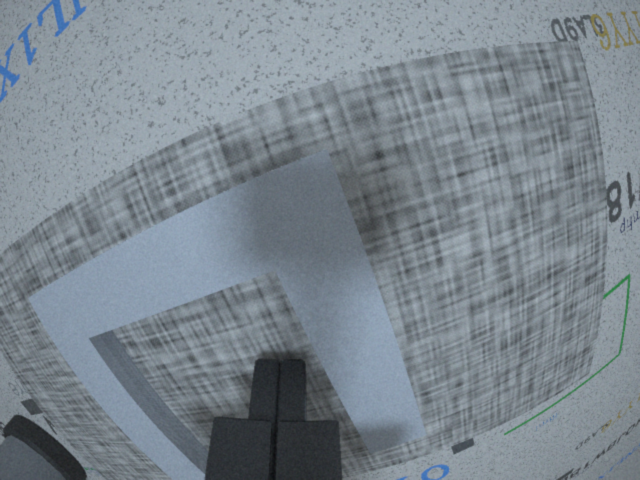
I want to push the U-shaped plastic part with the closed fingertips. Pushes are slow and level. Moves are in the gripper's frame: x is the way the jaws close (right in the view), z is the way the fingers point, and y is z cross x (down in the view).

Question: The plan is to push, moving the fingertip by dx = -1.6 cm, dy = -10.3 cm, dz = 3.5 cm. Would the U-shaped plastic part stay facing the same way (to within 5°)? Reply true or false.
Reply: false

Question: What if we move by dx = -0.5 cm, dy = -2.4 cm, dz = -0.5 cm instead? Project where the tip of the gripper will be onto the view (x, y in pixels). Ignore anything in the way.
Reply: (260, 343)
